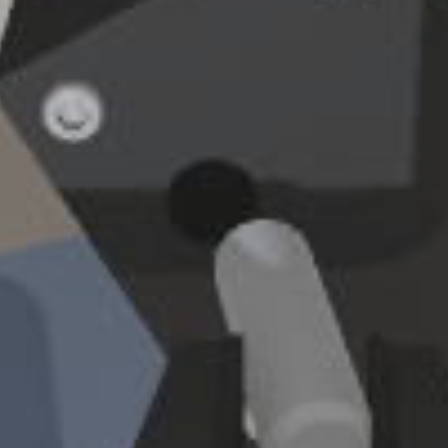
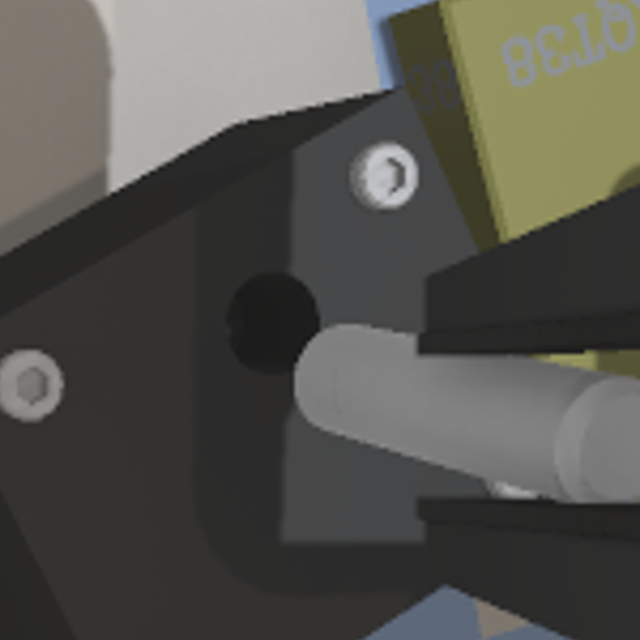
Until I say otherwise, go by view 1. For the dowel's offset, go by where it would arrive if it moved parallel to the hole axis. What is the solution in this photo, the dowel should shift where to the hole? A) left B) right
A
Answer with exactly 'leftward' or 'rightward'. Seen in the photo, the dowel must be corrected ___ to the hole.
leftward
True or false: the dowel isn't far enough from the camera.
False
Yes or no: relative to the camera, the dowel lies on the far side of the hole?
Yes
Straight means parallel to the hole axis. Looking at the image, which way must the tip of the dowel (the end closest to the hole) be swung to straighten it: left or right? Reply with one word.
right
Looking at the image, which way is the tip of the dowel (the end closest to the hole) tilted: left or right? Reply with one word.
left
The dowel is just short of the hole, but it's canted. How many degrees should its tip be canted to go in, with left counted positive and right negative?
-6°
